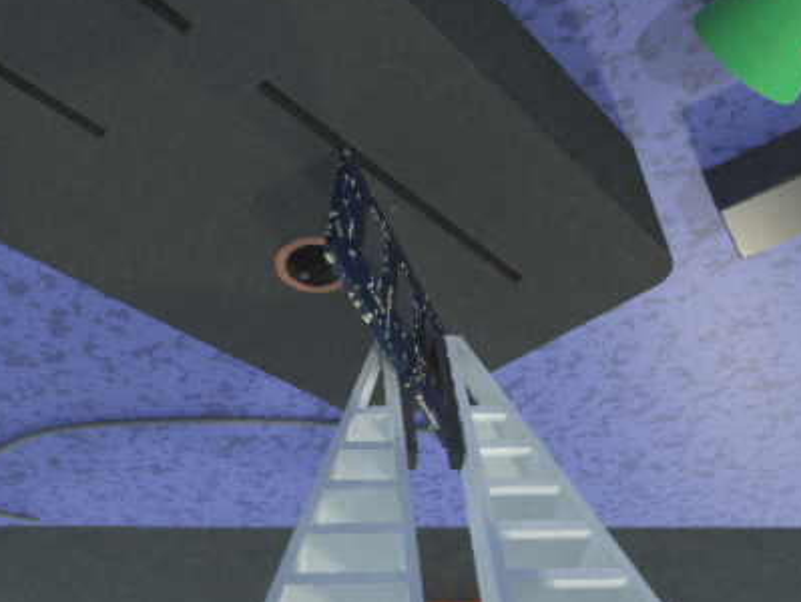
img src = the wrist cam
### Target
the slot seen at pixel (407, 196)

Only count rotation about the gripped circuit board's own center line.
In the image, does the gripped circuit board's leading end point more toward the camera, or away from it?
Away
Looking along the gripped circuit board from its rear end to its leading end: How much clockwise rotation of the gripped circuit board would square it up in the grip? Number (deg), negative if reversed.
+27
